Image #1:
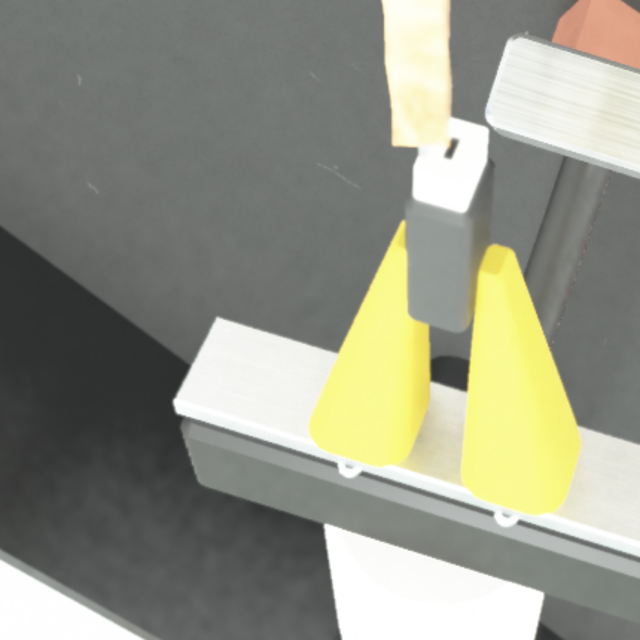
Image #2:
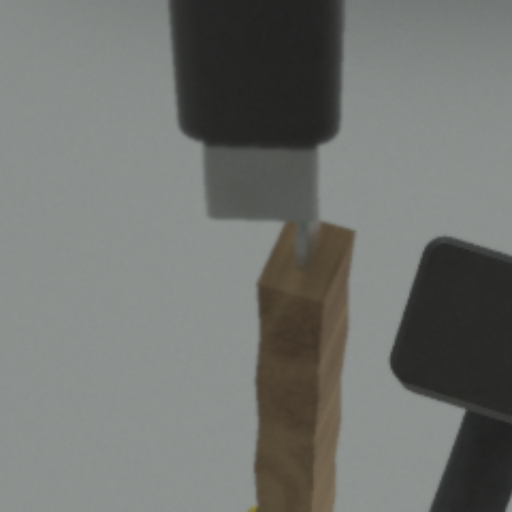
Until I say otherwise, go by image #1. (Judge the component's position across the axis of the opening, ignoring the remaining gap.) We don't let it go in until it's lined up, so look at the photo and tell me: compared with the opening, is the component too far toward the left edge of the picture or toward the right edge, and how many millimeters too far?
Toward the left edge, 3.6 mm
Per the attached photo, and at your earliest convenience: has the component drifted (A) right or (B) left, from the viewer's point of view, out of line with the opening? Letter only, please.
B
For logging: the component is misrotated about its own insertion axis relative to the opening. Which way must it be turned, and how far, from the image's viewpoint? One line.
clockwise 17 degrees
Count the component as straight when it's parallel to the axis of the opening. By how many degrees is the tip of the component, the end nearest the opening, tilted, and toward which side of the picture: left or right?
2° to the right
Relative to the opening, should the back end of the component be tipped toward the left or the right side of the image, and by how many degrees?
Toward the right side, 2 degrees
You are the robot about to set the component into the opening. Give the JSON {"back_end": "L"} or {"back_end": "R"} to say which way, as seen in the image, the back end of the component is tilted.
{"back_end": "L"}
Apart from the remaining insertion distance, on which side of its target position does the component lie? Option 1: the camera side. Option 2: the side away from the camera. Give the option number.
1
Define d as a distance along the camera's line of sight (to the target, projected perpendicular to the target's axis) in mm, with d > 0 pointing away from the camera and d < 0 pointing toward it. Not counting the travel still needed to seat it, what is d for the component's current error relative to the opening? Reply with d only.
-19.1
